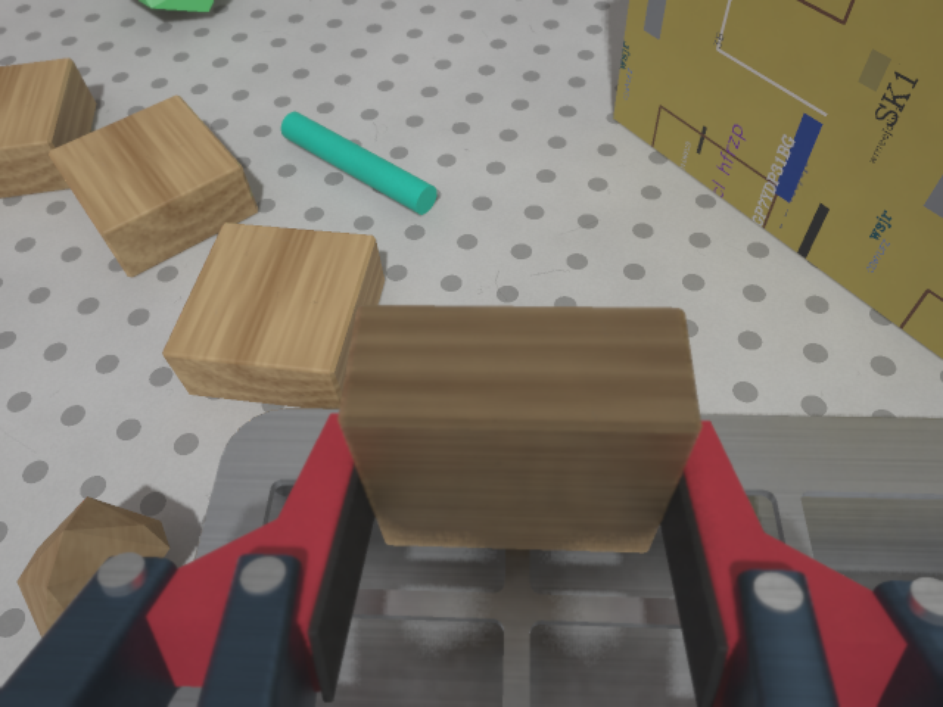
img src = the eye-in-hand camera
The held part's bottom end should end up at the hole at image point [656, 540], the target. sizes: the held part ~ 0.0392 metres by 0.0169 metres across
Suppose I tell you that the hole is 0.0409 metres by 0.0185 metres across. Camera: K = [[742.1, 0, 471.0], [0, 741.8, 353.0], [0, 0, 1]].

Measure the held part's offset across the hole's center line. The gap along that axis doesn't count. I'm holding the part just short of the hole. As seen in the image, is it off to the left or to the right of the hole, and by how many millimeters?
To the left, 22.7 mm
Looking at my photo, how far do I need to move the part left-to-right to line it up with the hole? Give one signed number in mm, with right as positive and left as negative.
+22.7 mm
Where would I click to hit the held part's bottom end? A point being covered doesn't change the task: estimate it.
(516, 497)
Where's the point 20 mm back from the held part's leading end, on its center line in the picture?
(517, 436)
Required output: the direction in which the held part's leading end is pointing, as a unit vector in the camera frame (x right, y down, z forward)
[0.04, 0.57, 0.82]
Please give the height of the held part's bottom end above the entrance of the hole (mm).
9.9 mm
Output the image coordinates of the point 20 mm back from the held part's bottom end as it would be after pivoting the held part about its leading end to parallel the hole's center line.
(517, 436)
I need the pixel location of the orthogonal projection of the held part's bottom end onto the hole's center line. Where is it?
(666, 516)
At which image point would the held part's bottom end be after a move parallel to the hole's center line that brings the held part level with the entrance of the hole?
(515, 522)
